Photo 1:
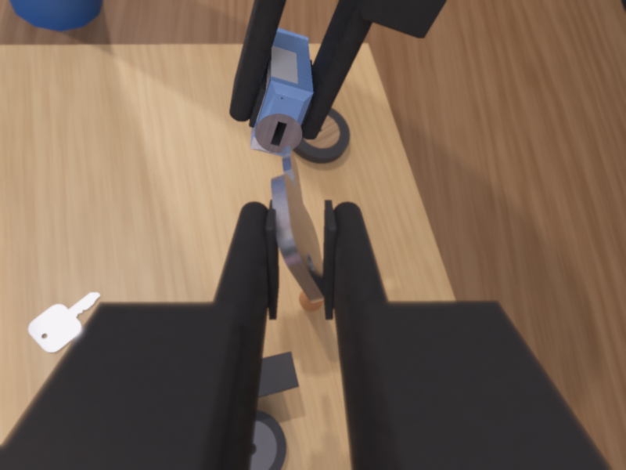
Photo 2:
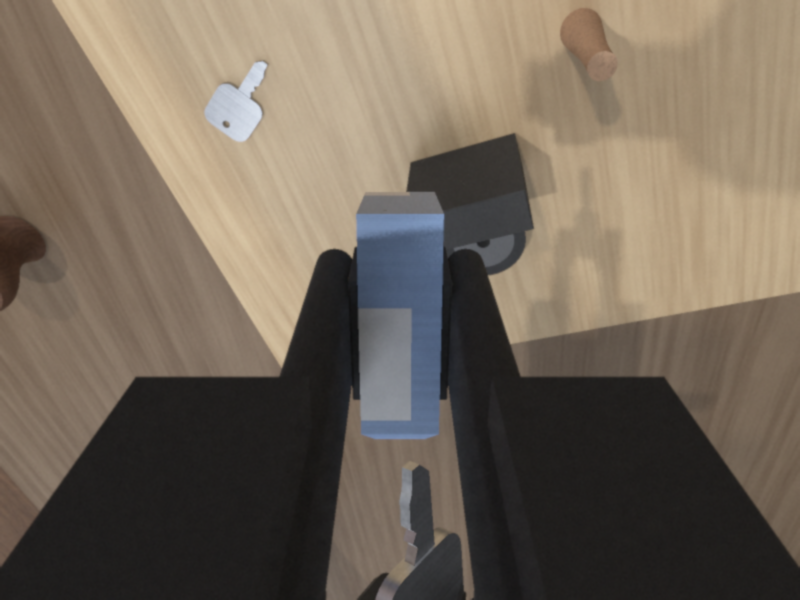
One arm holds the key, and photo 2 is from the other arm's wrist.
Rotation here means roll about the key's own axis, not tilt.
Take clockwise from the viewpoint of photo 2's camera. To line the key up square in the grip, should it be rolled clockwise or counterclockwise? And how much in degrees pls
19.8° counterclockwise
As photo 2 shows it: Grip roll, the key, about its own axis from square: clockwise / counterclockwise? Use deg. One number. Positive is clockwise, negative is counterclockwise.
19.8
